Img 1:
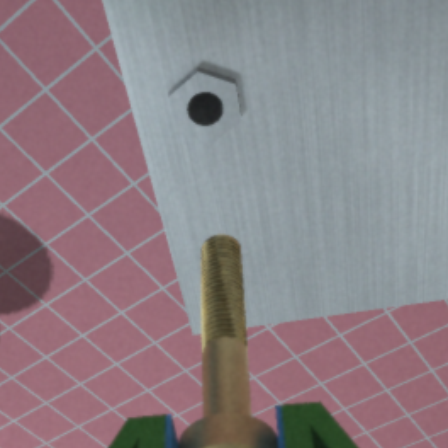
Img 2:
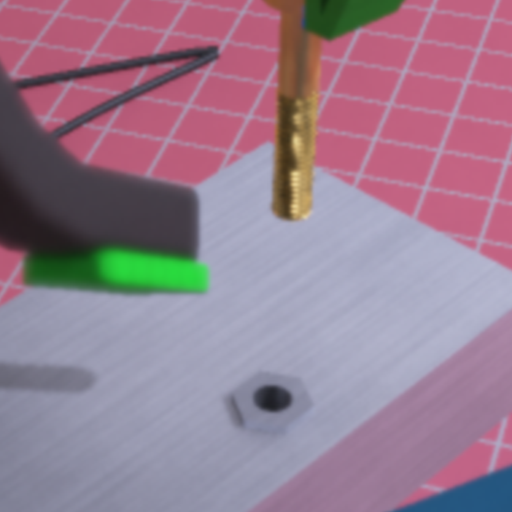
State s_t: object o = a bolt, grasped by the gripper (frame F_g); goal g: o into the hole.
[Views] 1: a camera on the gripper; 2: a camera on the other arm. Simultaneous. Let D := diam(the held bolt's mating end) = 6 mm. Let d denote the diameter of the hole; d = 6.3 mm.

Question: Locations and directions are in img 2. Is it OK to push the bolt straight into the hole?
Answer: Not yet. Move the bolt 1.4 mm left and 3.7 mm to the near side. Then push it straight in.
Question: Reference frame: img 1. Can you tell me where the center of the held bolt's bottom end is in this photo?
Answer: [221, 249]
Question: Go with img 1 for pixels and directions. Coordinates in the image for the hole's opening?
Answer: [205, 109]
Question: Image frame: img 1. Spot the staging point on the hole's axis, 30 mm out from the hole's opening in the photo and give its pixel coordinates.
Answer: [207, 213]
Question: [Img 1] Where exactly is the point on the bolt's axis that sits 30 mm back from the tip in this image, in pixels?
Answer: [226, 407]
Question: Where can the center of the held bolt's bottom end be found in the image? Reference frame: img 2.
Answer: [291, 210]
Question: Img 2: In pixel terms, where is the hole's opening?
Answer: [272, 398]
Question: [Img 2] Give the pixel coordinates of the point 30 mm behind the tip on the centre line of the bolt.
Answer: [301, 30]
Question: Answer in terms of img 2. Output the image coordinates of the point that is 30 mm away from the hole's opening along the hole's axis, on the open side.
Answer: [279, 247]
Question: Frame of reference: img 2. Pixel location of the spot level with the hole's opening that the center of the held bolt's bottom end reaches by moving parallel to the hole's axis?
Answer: [282, 383]
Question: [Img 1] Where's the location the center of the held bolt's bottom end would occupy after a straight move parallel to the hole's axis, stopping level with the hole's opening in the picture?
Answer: [216, 127]
